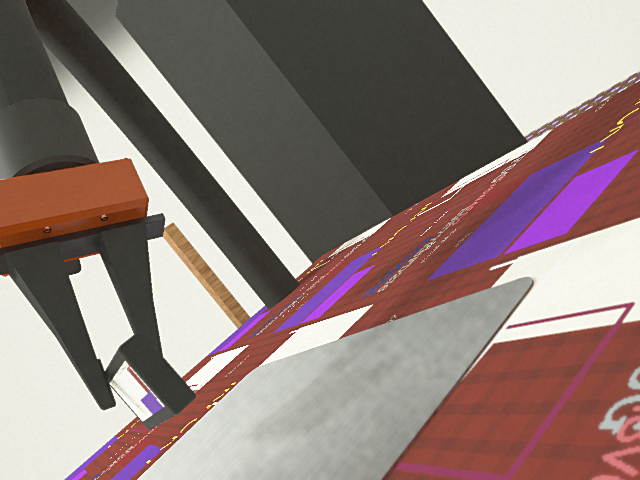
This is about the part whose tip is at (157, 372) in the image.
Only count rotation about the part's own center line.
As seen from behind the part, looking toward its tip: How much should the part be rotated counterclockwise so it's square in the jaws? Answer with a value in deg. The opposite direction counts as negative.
22

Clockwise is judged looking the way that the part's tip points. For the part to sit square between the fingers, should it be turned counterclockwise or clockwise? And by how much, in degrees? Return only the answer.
Counterclockwise, 22°

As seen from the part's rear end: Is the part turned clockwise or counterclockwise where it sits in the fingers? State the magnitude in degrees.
Clockwise, 22°

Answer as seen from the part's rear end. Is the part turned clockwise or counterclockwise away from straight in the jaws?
Clockwise
